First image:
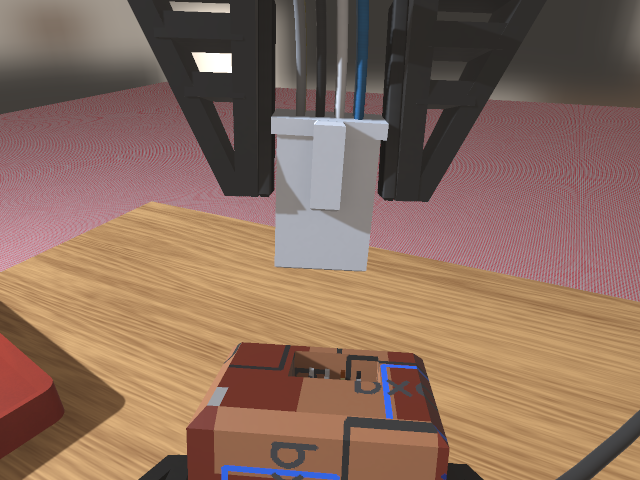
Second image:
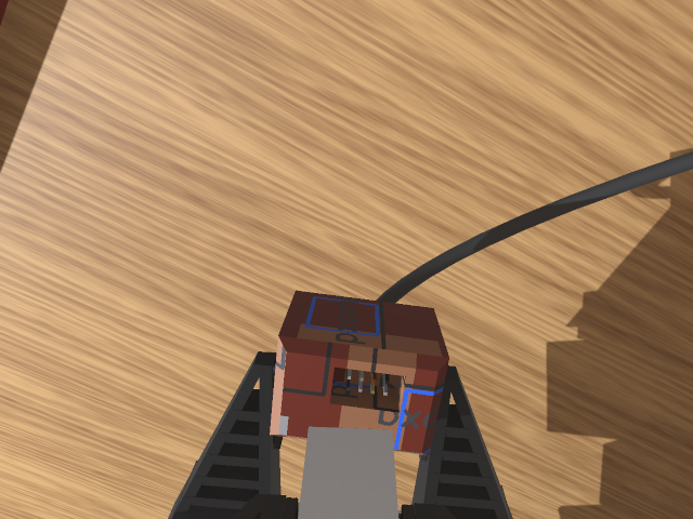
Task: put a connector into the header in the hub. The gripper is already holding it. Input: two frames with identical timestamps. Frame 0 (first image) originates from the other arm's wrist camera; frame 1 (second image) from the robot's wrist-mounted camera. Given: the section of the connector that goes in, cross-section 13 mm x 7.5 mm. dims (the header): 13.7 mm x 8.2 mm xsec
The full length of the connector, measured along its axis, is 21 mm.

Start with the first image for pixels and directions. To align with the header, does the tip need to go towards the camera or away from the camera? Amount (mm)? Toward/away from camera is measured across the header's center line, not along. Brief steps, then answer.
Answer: The first image: tip at [320, 258], header at [335, 365]
The second image: tip at [349, 443], header at [367, 390]
Let g be the gap along the axis, d the offset away from the first image's camera, and s the offset to the right in the first image
s ≈ -2.9 mm
In the first image it looks 15.2 mm out along the axis: 0.88 g + 0.47 d + 0.01 s = 15.2
In the second image it looks 8.2 mm out along the axis: 0.54 g - 0.84 d + 0.07 s = 8.2
Solving: g = 16.9 mm, d = 0.8 mm
=> 0.8 mm towards
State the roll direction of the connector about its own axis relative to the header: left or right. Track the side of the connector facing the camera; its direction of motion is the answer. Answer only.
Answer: right
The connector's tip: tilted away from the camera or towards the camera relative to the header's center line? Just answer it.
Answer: away
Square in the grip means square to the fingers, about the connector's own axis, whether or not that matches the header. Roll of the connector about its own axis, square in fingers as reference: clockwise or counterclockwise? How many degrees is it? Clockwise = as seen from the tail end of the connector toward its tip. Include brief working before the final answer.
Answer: Across its tip, its midline runs from [276, 256] to [363, 261]
Square in the fingers, that would run from [276, 256] to [363, 261]
So it's rolled about 0°
=> 0°
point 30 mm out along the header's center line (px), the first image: [343, 171]
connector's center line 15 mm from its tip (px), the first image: [326, 160]
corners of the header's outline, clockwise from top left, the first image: [294, 350], [378, 356], [380, 382], [287, 376]
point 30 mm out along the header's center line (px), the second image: [366, 515]
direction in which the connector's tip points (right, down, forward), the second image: [0.02, -0.48, 0.88]
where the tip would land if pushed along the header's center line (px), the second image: [352, 385]
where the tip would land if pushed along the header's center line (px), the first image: [316, 362]
